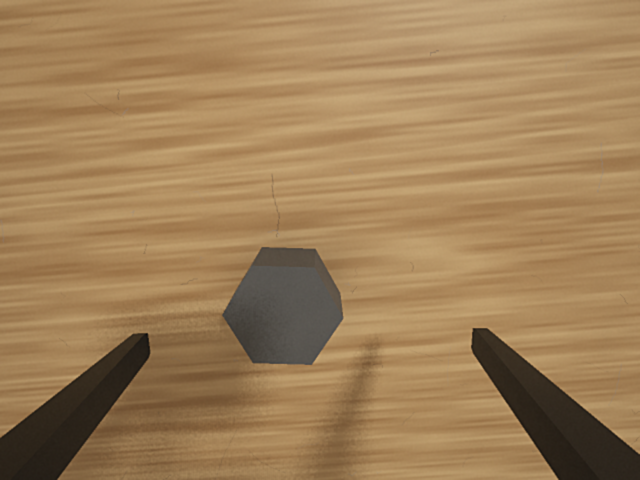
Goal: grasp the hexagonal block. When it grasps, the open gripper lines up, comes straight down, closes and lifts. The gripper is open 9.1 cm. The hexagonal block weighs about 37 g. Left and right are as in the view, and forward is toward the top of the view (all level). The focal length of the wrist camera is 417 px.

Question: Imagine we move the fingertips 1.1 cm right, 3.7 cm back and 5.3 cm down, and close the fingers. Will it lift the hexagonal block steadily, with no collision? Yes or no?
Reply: No

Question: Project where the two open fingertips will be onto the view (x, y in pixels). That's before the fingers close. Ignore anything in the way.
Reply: [233, 362] and [446, 359]

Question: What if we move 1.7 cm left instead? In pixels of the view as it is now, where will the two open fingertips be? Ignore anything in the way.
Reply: [88, 343] and [410, 337]

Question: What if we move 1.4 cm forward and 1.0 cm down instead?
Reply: [157, 284] and [464, 279]

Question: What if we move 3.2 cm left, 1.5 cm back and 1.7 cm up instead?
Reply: [4, 428] and [363, 423]
